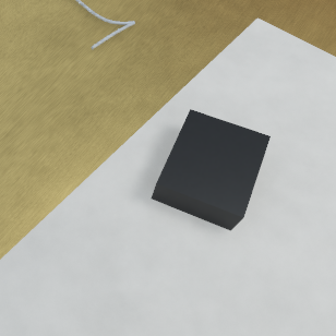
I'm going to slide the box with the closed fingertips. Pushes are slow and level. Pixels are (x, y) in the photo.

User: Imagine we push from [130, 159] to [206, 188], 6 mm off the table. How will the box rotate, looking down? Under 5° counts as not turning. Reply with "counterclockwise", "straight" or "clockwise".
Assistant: counterclockwise
